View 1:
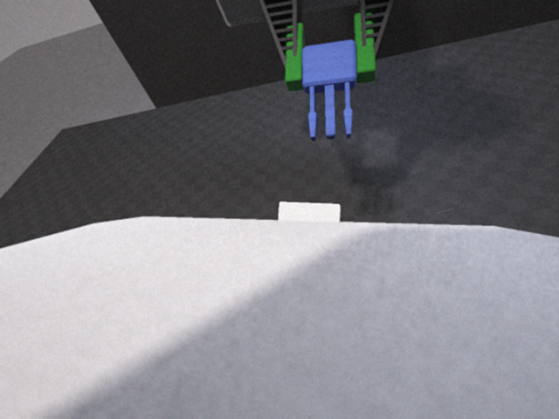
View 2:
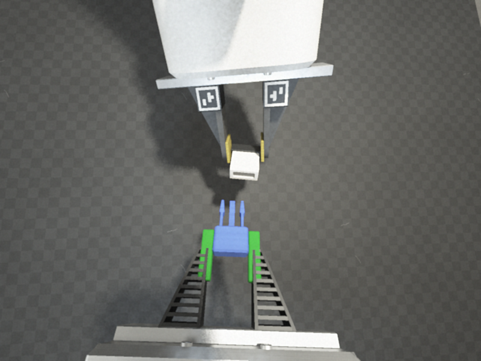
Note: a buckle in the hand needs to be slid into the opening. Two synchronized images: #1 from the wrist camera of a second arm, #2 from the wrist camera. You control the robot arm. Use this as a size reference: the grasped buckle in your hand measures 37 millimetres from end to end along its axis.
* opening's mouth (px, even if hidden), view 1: (310, 204)
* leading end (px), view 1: (330, 137)
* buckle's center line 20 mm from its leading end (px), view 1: (329, 88)
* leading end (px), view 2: (232, 202)
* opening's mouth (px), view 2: (243, 175)
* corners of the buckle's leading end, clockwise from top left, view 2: (221, 200), (243, 200), (243, 205), (221, 204)
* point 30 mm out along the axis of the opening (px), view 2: (241, 206)
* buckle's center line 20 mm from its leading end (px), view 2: (231, 228)
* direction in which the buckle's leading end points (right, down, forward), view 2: [0.02, -0.74, 0.67]
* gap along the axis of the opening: 26.9 mm
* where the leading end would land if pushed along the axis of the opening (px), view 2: (235, 175)
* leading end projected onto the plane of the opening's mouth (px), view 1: (327, 205)

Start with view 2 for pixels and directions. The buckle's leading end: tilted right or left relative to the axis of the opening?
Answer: left

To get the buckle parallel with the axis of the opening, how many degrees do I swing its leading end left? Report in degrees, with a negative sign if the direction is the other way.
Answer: -4

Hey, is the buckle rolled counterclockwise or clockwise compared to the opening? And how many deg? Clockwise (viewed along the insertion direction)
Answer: 0 deg

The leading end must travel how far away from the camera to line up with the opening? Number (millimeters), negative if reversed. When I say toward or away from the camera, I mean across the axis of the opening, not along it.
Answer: -1.1

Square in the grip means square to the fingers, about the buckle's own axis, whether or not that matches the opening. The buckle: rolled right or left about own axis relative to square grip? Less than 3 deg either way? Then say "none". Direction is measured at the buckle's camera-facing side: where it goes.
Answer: none

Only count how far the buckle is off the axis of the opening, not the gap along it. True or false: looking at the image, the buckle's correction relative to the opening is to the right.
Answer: True

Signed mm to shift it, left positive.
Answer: -6.2 mm
